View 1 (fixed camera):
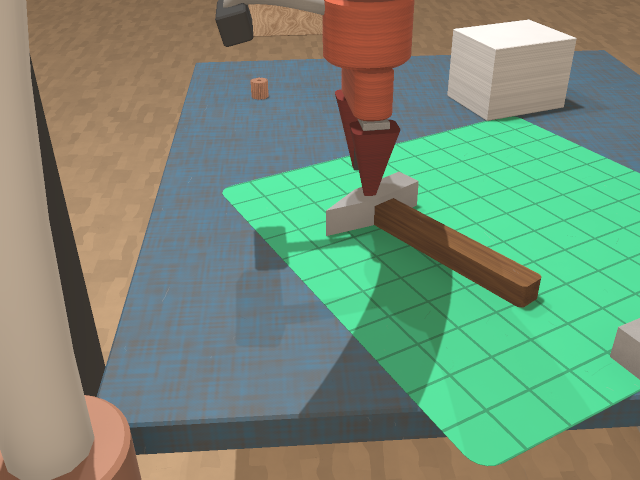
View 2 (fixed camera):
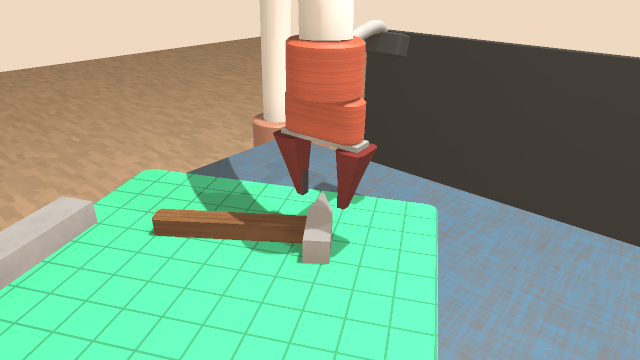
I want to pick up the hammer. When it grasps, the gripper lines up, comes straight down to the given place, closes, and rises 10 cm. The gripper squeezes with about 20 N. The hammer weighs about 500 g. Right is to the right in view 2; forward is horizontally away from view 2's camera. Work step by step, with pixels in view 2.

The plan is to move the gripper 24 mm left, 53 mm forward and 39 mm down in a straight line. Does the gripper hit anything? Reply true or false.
Path of the gripper's tip: [322, 199] to [301, 206]
Height above the table: 40 mm to 2 mm
After 25 mm, a finger hits the hammer at [331, 207].
Answer: true
